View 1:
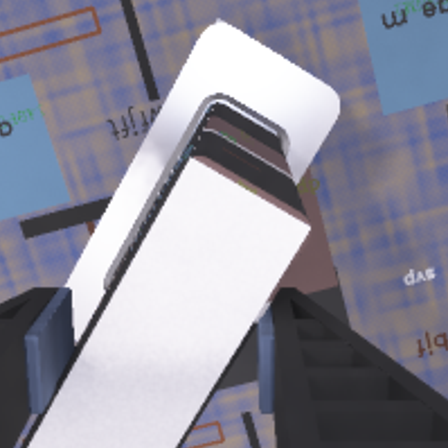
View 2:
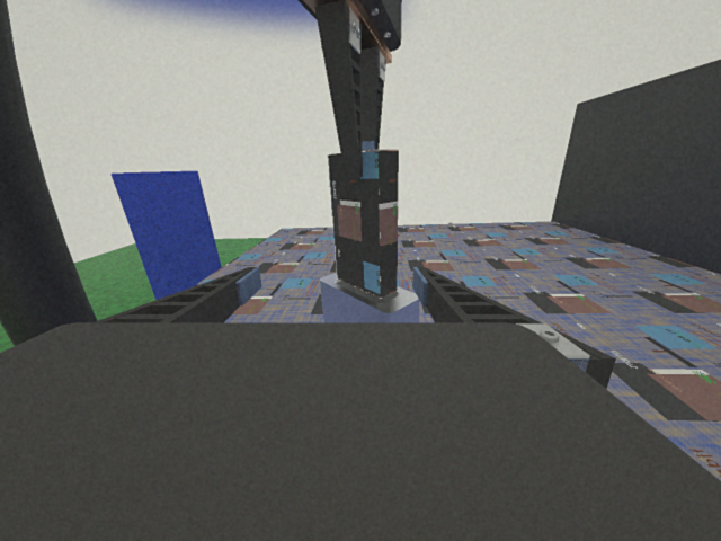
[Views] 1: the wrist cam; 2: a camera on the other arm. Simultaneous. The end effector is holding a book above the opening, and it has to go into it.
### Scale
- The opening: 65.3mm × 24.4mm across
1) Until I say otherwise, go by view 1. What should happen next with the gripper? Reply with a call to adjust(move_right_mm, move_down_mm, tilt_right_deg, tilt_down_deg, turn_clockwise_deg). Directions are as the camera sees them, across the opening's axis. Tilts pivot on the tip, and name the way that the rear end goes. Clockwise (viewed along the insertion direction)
adjust(0.2, 0.6, 0, 0, 0)

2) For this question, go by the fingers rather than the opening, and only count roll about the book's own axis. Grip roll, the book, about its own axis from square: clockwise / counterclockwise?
clockwise
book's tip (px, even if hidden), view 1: (193, 216)
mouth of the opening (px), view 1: (194, 216)
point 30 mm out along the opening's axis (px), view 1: (188, 239)
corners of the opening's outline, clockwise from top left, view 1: (213, 94), (288, 139), (176, 328), (104, 289)
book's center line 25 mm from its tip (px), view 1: (187, 235)
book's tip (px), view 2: (365, 284)
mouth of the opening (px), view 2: (364, 287)
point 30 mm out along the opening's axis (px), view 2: (363, 257)
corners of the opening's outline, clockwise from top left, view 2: (334, 281), (353, 274), (399, 294), (380, 303)
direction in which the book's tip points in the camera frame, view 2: [0.04, 0.93, 0.36]
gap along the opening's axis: 3.1 mm
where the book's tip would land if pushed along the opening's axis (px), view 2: (365, 287)
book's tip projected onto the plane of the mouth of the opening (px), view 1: (193, 214)
